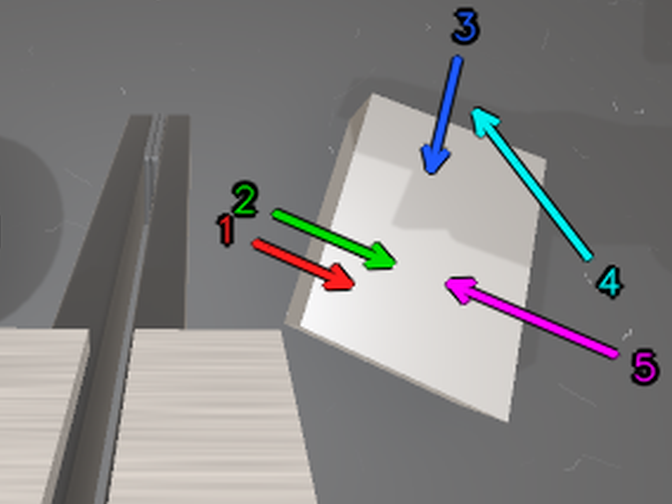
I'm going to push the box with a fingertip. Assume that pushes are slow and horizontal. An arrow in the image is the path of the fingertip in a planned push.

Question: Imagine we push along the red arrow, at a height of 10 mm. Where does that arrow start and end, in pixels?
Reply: From (256, 243) to (348, 284)

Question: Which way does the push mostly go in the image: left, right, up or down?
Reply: right

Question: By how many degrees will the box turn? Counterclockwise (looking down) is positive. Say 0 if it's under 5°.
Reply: 25
